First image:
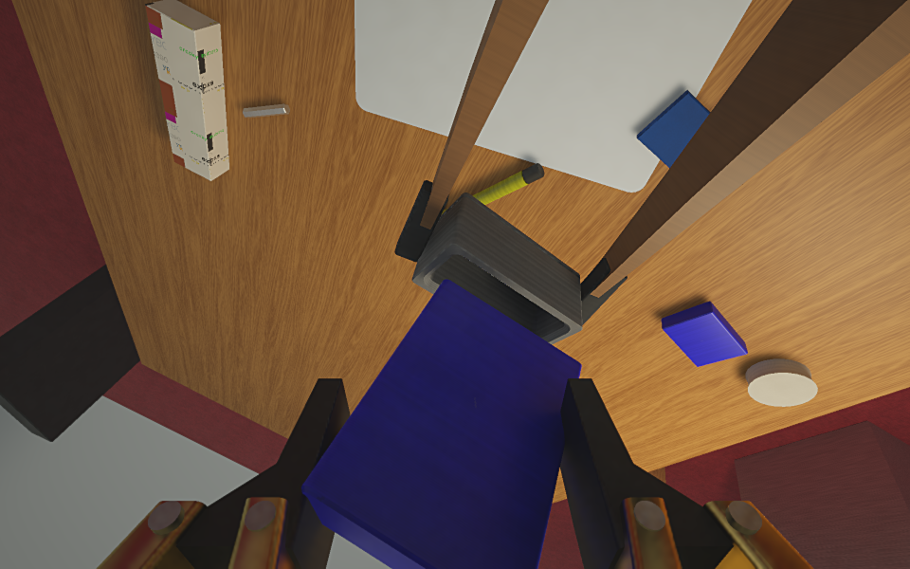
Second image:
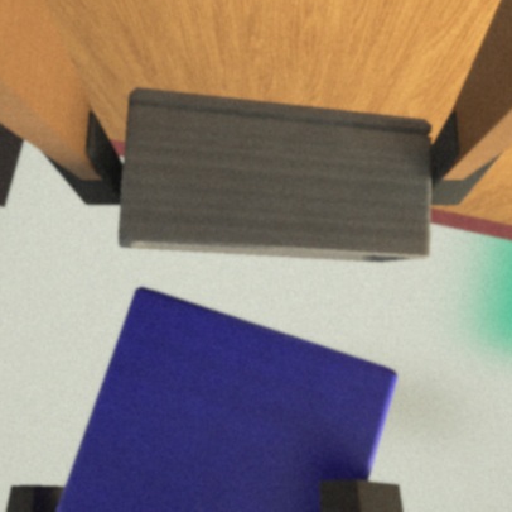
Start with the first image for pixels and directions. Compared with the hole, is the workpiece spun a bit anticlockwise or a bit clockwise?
anticlockwise

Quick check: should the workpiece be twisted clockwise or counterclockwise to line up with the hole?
clockwise

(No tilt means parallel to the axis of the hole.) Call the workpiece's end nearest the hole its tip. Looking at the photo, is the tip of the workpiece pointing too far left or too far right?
It's pointing too far right.

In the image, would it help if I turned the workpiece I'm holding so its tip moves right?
No

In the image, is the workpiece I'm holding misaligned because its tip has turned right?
Yes

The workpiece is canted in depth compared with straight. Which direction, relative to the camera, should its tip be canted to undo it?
Toward the camera

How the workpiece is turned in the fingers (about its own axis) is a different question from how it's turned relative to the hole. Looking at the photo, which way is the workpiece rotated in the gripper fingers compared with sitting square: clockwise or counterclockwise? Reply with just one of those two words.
clockwise

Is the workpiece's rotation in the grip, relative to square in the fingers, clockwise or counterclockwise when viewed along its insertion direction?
Clockwise

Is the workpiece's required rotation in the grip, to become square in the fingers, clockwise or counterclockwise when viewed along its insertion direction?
Counterclockwise

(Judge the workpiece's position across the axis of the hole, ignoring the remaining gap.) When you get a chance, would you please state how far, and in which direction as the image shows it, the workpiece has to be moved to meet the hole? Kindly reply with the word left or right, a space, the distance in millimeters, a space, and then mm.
left 2.3 mm

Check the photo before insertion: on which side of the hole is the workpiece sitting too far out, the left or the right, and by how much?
The right, 2.3 mm

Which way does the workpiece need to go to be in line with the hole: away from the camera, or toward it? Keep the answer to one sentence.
It needs to go away from the camera.

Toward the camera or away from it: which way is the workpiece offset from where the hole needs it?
Toward
